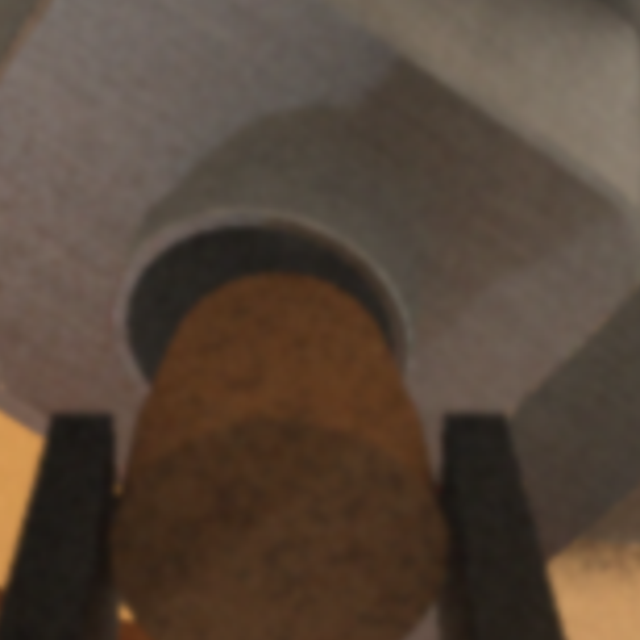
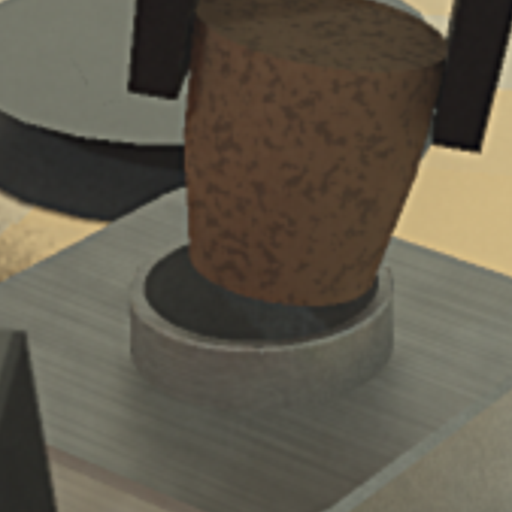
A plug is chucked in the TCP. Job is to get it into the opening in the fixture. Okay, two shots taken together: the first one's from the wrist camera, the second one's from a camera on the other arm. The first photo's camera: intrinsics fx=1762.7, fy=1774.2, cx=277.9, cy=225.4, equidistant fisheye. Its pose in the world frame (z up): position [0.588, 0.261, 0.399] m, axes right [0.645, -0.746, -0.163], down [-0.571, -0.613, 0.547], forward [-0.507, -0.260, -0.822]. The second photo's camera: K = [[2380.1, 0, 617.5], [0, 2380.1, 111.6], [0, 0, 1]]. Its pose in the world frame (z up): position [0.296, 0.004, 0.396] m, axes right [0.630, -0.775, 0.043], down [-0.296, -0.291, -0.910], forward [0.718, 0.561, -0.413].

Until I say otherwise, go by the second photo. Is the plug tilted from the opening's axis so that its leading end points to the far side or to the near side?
Near side

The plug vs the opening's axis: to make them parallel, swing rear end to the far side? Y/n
No

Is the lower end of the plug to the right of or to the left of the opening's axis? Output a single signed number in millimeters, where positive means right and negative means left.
2.6

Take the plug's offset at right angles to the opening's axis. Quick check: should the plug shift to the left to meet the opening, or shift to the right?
It should shift to the left.

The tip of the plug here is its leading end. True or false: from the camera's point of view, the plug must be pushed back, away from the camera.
True

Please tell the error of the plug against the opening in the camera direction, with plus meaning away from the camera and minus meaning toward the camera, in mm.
-1.3 mm

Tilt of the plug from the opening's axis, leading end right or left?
Left

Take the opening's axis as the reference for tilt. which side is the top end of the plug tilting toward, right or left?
right
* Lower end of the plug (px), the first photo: (278, 368)
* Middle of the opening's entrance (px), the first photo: (258, 340)
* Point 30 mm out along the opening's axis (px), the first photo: (205, 527)
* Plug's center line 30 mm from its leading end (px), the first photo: (278, 542)
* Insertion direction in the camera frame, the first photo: [0.16, -0.55, 0.82]
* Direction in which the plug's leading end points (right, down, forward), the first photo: [0.00, -0.48, 0.88]
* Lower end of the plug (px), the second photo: (282, 265)
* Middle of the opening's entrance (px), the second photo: (262, 283)
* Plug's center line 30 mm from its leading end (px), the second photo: (319, 46)
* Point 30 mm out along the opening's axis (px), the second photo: (257, 69)
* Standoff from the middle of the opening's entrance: 3.2 mm
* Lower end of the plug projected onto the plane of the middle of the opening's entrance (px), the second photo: (282, 287)
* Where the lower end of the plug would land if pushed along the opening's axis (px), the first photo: (283, 350)

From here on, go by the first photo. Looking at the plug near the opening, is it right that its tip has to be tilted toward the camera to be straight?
Yes

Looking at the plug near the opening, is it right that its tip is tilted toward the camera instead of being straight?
No
